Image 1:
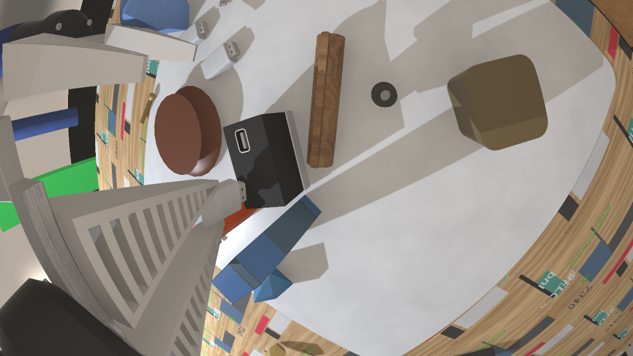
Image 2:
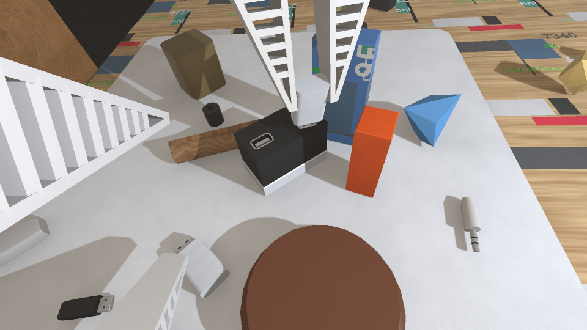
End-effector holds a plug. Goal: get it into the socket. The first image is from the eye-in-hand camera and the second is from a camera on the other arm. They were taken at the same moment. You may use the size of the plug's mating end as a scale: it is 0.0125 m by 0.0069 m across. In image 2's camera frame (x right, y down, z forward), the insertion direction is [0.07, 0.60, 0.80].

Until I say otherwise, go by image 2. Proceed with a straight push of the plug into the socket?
Not yet. Swing the plug's tail end 4° left and 10° to the far side, pivoting on its tip. Roll it 18° counterclockwise, as seen from its tail end. Shift the plug 30 mm left and 7 mm to the near side. Then guide it straight in.
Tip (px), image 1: (242, 190)
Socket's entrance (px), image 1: (242, 140)
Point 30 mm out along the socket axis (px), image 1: (206, 150)
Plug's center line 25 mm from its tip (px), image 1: (210, 205)
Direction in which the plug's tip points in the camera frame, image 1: [0.51, -0.30, 0.81]
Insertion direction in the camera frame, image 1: [0.35, -0.29, 0.89]
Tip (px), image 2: (306, 123)
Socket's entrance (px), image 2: (262, 140)
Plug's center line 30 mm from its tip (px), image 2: (310, 90)
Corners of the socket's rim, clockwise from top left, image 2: (250, 142), (267, 132), (273, 139), (256, 149)
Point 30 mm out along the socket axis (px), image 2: (253, 104)
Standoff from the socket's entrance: 3 mm
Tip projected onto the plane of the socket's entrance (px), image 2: (306, 127)
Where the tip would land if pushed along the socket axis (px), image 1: (245, 188)

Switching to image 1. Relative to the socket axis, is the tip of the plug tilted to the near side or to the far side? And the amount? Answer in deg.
Near side, 10°

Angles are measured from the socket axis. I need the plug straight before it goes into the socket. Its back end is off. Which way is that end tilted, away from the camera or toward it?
Away from the camera.
